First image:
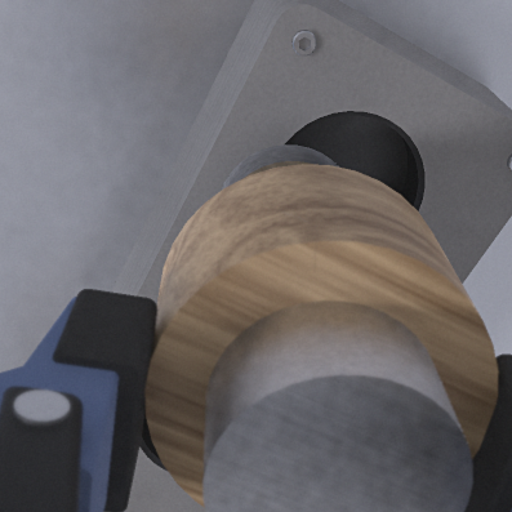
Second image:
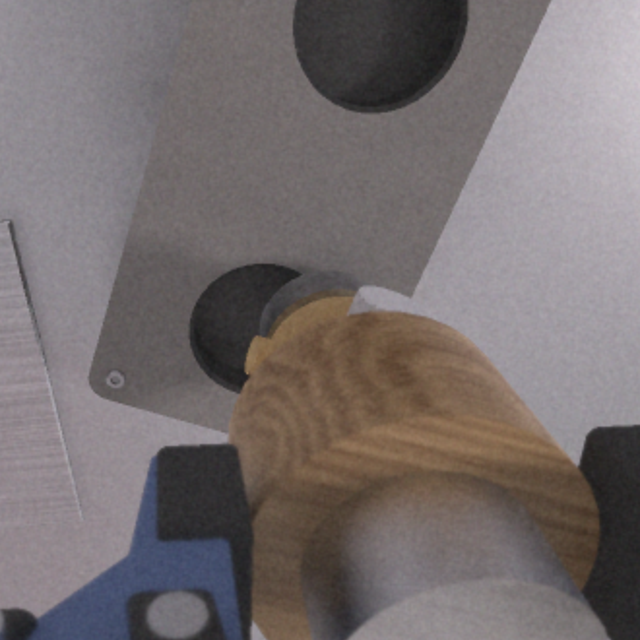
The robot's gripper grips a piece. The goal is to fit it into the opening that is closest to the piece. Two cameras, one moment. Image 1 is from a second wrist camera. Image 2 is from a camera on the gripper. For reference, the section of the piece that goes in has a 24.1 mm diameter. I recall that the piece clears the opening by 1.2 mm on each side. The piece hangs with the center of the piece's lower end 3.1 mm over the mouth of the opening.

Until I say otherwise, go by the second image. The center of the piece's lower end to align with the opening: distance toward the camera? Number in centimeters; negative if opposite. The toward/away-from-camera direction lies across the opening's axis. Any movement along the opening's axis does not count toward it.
-0.1

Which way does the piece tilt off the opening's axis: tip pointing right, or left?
Left

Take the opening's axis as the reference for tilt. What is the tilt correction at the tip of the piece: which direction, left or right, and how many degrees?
Right, 1.8°

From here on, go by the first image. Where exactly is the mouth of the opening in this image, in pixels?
[346, 190]

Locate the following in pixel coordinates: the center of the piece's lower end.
[284, 206]

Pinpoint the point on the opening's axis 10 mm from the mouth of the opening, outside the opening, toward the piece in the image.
[355, 213]

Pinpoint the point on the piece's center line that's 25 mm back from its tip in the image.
[295, 264]

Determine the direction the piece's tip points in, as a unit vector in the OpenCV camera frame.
[-0.04, -0.51, 0.86]

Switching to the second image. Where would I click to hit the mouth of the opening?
[261, 332]

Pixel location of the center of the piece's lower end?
[319, 322]

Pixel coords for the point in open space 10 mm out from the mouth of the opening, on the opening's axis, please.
[264, 354]

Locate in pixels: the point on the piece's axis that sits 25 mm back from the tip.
[346, 388]

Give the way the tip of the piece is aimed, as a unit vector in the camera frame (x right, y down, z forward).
[-0.02, -0.46, 0.89]

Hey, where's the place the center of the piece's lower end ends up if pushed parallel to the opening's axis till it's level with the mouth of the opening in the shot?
[317, 316]

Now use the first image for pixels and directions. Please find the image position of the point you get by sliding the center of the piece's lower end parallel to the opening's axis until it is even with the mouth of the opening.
[283, 200]
